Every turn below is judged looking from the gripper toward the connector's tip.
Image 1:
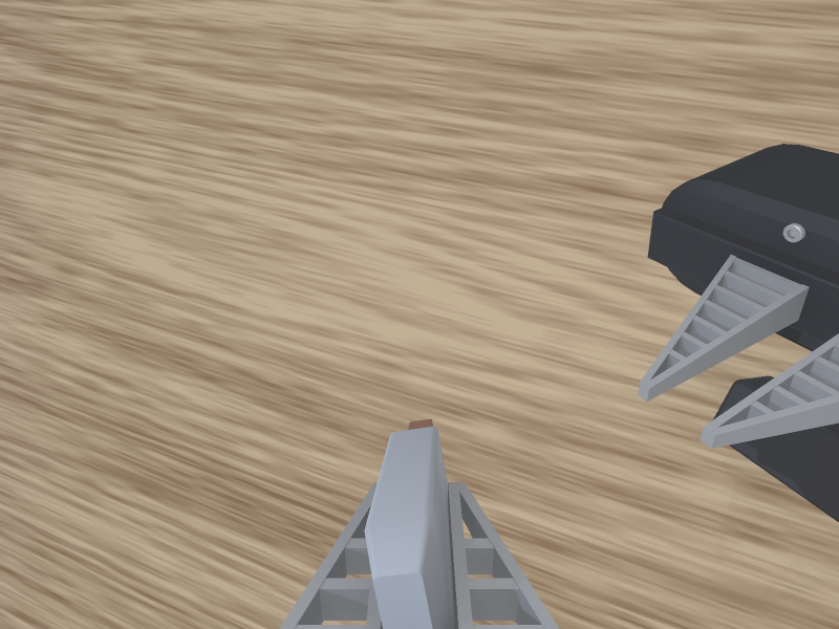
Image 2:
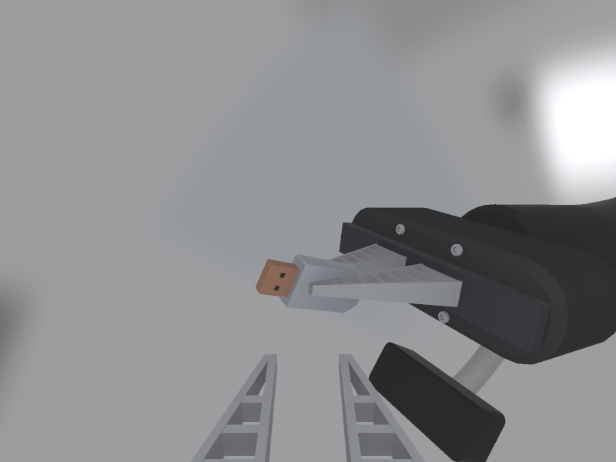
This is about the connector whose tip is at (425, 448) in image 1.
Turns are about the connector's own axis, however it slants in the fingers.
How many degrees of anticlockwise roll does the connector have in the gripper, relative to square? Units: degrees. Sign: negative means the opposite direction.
+10

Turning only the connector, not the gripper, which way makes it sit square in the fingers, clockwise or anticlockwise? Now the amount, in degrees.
10 degrees clockwise
